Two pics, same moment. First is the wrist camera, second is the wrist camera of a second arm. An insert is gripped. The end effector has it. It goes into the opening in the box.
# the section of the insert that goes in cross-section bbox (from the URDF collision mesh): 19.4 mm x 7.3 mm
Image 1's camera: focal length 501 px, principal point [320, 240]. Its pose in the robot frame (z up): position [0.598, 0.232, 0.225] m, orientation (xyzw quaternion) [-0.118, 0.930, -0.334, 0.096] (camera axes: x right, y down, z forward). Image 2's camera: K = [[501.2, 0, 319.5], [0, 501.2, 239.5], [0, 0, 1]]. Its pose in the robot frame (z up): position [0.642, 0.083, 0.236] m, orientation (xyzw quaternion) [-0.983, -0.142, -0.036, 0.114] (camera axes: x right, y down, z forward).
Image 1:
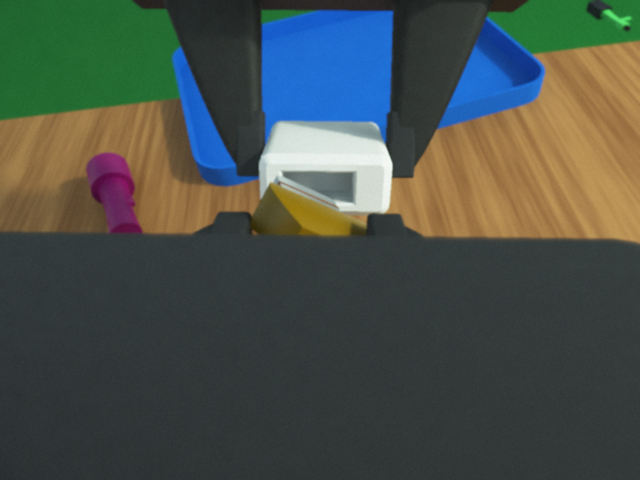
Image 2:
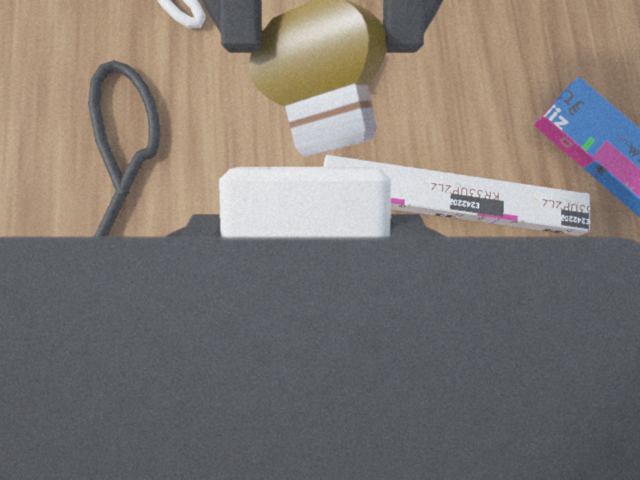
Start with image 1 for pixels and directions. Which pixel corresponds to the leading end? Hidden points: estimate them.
[298, 195]
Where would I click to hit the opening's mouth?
[317, 188]
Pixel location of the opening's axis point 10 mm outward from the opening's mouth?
[317, 200]
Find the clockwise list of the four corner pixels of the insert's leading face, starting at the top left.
[278, 174], [327, 196], [317, 213], [269, 193]
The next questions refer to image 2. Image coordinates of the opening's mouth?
[315, 168]
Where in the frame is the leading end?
[338, 148]
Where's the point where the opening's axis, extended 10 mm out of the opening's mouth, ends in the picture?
[314, 126]
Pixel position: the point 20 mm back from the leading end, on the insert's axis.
[319, 65]
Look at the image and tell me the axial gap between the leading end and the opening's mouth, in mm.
4.9 mm
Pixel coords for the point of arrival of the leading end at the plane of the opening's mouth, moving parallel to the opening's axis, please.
[337, 168]
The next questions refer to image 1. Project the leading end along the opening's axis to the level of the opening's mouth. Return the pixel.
[299, 189]
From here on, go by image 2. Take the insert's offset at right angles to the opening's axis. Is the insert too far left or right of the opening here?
right
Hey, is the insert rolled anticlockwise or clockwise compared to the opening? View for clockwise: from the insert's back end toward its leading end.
clockwise
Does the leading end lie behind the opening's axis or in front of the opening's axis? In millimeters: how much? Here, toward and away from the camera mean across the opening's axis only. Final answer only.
behind, 0.3 mm
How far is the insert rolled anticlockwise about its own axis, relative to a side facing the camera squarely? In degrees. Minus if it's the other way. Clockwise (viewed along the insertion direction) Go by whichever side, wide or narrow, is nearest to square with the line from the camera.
-27
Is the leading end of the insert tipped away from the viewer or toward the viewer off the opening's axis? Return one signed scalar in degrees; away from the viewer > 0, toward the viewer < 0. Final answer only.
-1
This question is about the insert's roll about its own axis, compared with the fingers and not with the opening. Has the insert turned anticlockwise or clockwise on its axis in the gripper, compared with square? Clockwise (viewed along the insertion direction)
clockwise
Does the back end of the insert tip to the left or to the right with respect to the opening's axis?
left
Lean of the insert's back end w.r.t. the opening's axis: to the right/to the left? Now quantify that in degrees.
left, 14 degrees
